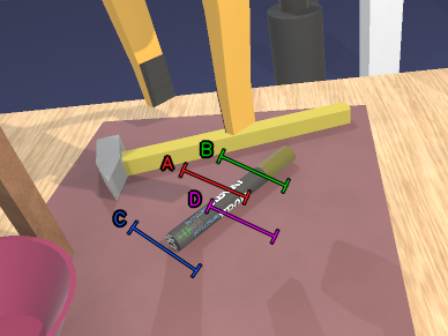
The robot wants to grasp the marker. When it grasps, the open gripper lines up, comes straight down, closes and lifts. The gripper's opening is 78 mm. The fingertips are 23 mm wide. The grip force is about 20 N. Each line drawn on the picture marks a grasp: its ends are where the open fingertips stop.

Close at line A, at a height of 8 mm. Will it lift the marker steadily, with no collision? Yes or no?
Yes
